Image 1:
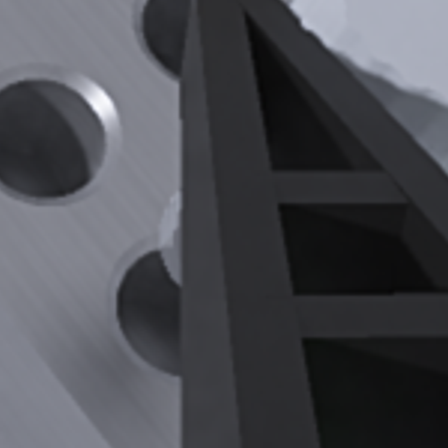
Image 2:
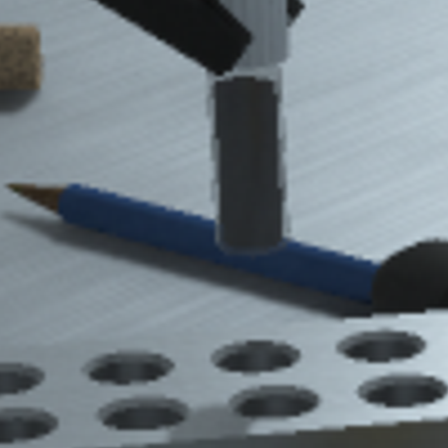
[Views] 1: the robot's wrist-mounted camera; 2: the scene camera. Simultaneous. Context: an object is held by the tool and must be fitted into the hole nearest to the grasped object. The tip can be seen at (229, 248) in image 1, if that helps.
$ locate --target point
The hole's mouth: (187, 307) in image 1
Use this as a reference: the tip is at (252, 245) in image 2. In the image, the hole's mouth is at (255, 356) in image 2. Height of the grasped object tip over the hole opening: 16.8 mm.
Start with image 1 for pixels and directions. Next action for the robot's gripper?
Move the object 1 mm right. Then guide it straight in.
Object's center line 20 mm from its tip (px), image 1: (316, 152)
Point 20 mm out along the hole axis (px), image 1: (260, 234)
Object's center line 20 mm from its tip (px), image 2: (246, 113)
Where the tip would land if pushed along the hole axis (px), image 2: (259, 353)
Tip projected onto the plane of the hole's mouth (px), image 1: (171, 308)

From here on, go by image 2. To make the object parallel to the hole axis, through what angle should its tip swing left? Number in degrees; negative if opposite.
0
